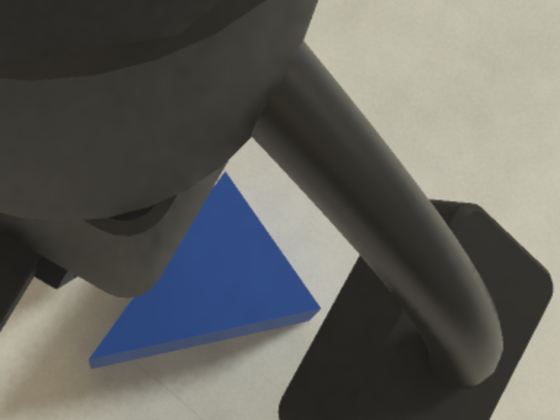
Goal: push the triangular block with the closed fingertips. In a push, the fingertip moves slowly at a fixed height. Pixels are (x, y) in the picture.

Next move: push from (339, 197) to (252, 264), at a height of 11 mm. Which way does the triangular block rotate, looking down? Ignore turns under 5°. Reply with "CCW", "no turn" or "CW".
no turn
